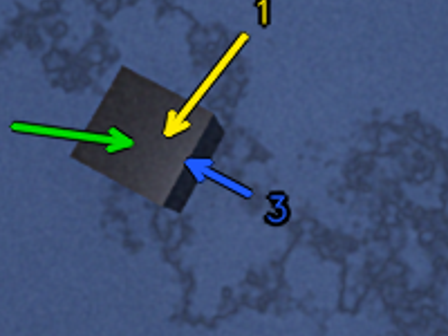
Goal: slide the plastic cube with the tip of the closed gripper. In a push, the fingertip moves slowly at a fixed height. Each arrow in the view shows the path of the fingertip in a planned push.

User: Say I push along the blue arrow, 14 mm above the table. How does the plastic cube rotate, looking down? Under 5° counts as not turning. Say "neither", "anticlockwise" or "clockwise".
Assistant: neither
